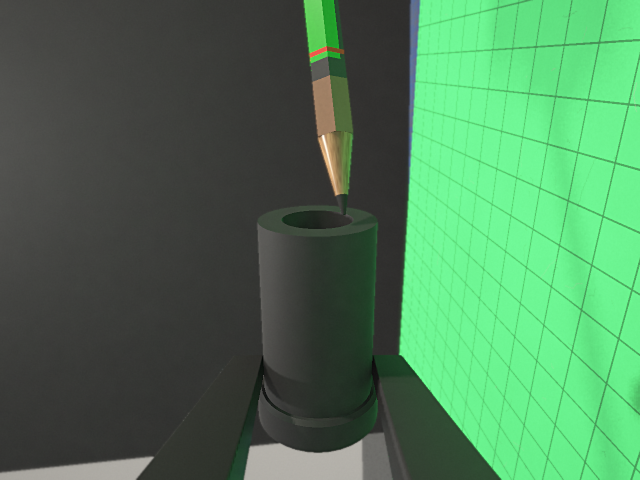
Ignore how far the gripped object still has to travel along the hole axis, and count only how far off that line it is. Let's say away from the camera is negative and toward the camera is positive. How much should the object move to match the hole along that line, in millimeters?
-4.5 mm

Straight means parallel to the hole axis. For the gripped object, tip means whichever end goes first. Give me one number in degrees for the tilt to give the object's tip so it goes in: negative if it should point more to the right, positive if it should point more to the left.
+6°

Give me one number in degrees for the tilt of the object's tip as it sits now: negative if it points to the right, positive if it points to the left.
-6°

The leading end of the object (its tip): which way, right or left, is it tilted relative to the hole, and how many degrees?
Right, 6°

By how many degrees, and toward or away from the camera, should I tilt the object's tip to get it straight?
24 degrees, away from the camera.

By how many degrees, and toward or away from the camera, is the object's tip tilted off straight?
24 degrees, toward the camera.

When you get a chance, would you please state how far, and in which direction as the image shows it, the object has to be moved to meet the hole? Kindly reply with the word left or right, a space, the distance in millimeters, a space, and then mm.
left 5.0 mm

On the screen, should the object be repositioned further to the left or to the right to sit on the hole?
It should be repositioned further to the left.
